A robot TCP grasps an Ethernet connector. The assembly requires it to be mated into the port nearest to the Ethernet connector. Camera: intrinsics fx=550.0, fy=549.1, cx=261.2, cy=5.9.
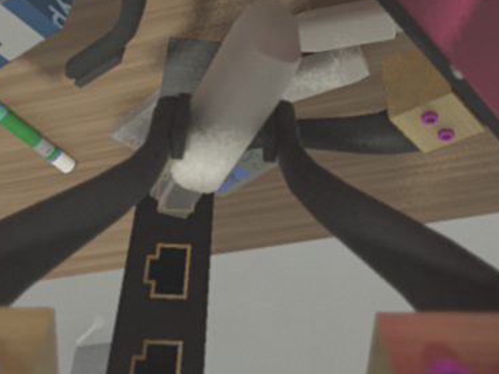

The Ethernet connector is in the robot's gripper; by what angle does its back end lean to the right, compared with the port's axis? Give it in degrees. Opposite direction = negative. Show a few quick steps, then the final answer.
Tip at [174, 193]
50 mm back along its center line: [266, 45]
If it were straight, that would be at [184, 30]
The difference has a component of 82.6 px to the right
At about 5.58 px/mm, that's 82.6 / 5.58 = 14.8 mm
Its back end leans asin(14.8 / 50) = 17° that way, so its tip points to the left
Answer: 17

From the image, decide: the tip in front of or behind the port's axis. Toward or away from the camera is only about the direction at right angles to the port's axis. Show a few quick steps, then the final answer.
Tip at [174, 193], port at [171, 270]
Gap along the axis ≈ 28.2 mm
Pushed straight in, it lands at [170, 254]
Its miss has a component of 15.9 px away from the viewer
Scale that way ≈ 3.79 px/mm
Offset = 15.9 / 3.79 = 4.2 mm
Answer: Behind
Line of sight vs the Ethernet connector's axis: 36°
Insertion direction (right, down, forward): [-0.13, 0.78, 0.61]
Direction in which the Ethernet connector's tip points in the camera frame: [-0.42, 0.72, 0.55]
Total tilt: 17°
